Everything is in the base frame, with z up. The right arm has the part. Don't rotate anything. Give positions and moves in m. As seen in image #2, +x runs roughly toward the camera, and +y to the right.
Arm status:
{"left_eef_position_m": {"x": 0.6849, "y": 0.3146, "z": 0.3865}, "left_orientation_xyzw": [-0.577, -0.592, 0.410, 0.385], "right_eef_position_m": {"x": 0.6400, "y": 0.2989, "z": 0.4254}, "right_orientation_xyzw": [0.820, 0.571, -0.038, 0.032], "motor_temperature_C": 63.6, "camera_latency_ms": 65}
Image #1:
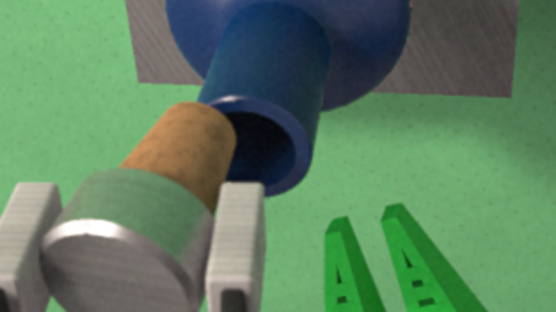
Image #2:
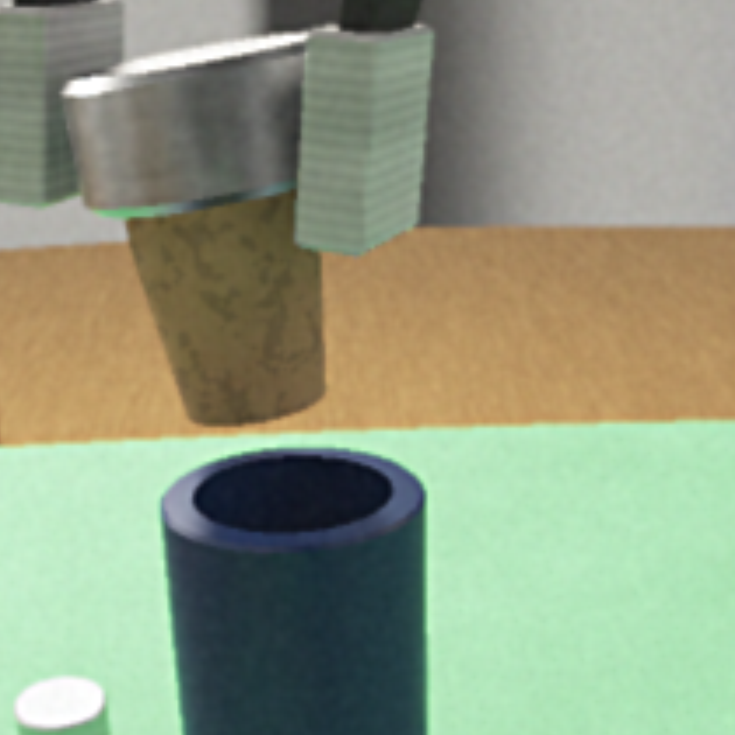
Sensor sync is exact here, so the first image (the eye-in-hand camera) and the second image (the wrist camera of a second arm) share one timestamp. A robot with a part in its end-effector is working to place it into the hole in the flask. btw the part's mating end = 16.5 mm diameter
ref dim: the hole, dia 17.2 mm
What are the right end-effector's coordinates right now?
{"x": 0.6400, "y": 0.2989, "z": 0.4254}

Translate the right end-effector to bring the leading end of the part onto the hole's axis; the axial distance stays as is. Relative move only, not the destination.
{"x": 0.0094, "y": 0.0038, "z": 0.0000}
